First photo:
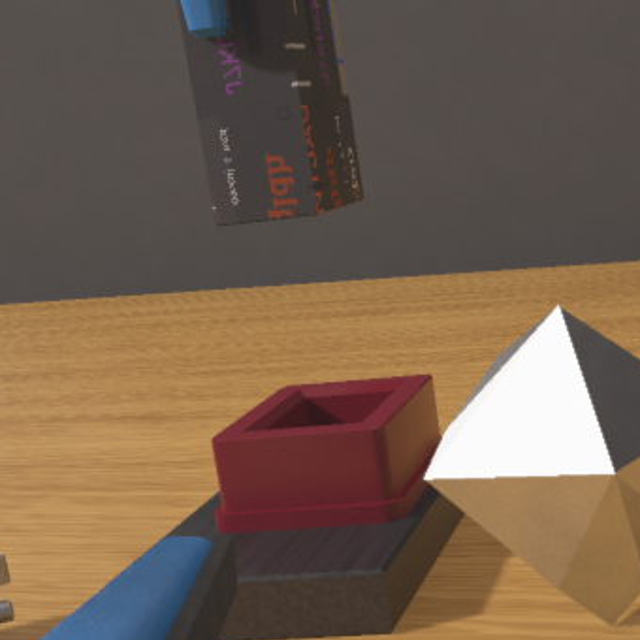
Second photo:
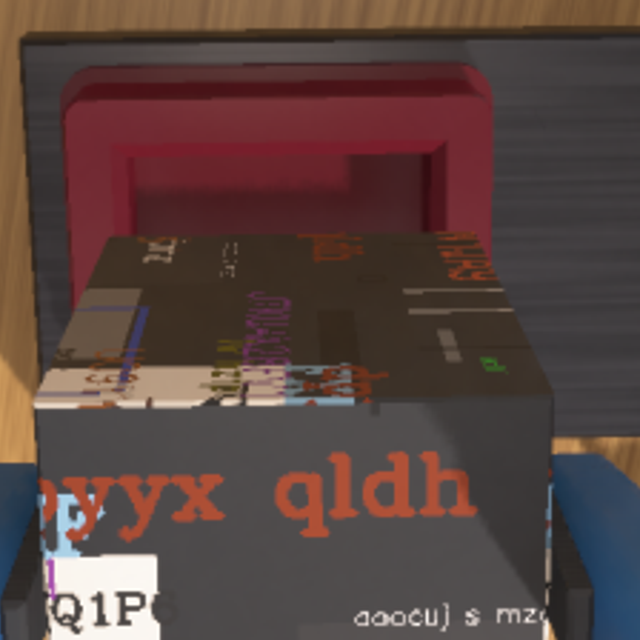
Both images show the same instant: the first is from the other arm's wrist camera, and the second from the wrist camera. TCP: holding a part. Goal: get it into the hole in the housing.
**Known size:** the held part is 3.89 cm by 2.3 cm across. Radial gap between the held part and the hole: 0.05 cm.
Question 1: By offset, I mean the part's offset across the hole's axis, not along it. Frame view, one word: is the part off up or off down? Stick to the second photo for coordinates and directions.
down
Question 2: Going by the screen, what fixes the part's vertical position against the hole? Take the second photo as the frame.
Bring it higher
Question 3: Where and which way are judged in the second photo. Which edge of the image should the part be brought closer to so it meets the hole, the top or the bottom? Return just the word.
top
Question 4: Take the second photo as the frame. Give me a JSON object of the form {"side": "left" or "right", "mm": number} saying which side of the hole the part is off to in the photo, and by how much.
{"side": "right", "mm": 0.7}
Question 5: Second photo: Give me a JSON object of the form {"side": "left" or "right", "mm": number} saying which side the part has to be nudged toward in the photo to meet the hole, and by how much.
{"side": "left", "mm": 0.7}
